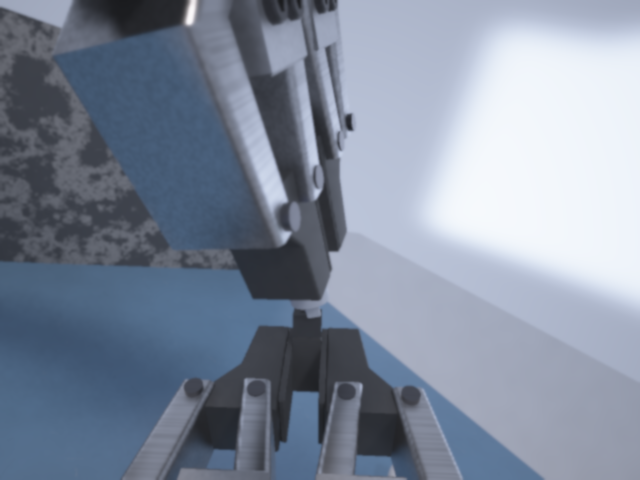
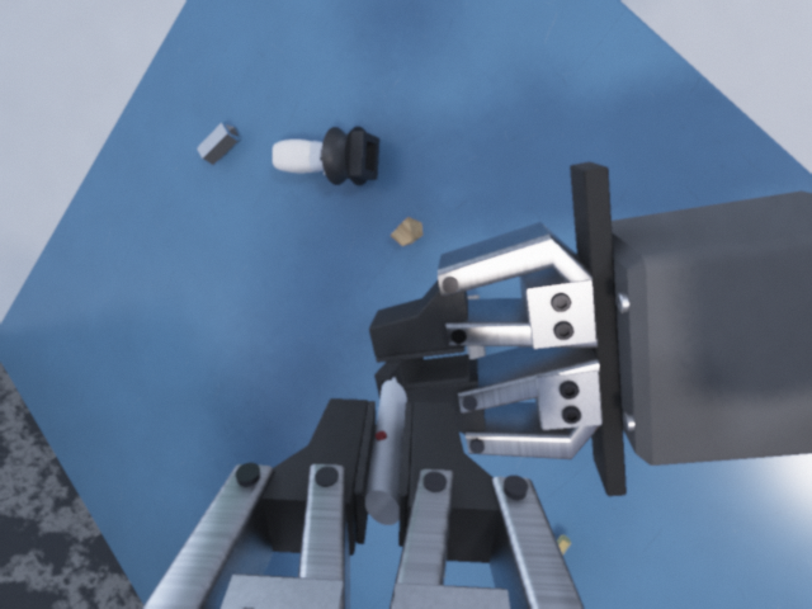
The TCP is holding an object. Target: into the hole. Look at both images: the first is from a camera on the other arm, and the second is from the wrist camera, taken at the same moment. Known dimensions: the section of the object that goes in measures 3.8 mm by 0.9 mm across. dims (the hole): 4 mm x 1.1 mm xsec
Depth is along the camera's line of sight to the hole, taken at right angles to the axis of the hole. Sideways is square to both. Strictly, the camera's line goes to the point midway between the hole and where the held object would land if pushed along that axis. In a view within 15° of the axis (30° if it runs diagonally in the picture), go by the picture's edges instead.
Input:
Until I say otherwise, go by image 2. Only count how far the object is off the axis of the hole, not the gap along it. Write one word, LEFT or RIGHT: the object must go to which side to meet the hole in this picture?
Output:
LEFT
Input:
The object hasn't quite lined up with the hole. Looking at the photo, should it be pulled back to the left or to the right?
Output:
It should be pulled back to the left.
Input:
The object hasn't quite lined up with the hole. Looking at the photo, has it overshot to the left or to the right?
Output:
It has overshot to the right.
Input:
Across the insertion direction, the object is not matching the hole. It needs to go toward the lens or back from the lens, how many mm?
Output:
Back from the lens, 4.3 mm.
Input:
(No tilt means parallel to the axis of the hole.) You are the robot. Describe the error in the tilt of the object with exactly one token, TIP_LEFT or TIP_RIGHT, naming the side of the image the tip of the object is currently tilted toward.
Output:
TIP_LEFT
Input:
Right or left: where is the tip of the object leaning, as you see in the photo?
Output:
left
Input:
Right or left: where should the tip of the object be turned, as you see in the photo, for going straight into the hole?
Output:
right
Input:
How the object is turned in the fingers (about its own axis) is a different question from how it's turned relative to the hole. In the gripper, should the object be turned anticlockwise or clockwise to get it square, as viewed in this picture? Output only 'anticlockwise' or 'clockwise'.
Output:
clockwise
